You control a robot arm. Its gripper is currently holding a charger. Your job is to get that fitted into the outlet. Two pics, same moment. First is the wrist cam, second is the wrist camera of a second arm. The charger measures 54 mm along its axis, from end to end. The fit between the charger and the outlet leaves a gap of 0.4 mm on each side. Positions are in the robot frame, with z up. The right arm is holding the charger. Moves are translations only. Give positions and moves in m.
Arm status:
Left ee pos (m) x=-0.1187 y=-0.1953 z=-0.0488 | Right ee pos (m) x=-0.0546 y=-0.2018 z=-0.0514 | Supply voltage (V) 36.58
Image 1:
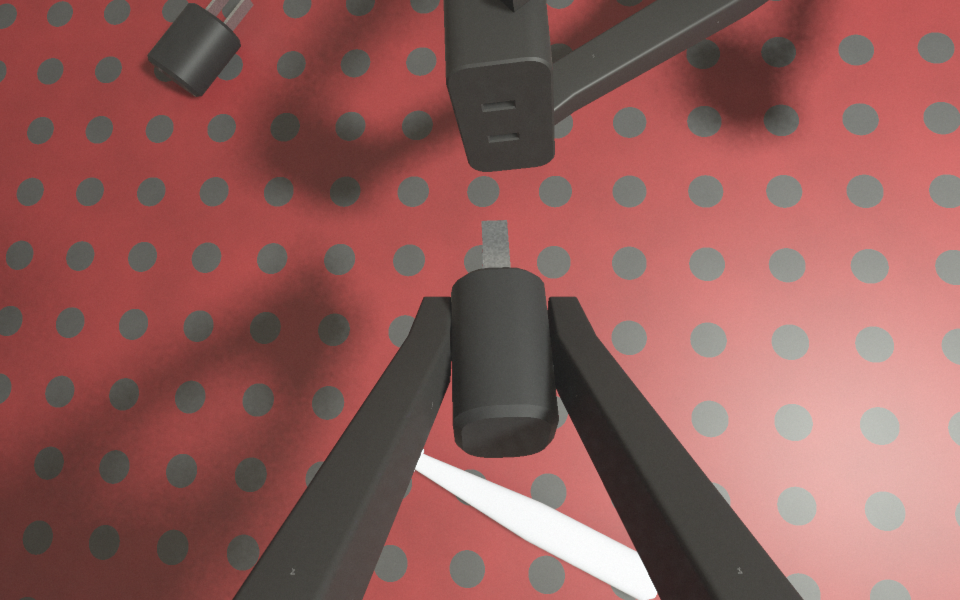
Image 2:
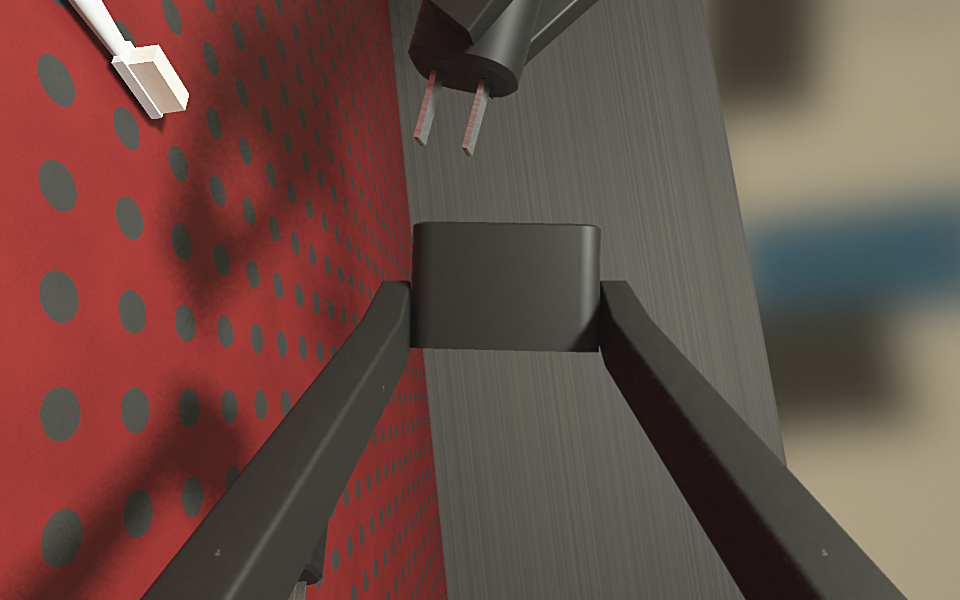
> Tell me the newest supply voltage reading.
36.58 V
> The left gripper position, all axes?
x=-0.1187 y=-0.1953 z=-0.0488
